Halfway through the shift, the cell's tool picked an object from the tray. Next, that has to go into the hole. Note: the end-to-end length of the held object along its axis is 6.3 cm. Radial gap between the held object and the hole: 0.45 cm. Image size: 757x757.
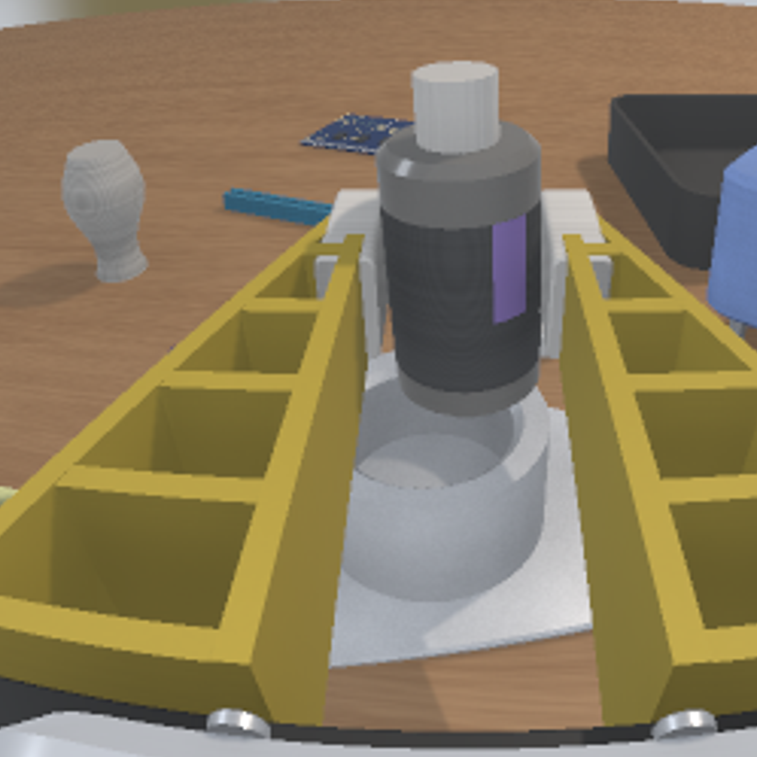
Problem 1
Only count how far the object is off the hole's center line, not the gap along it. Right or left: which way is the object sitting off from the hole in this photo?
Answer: right
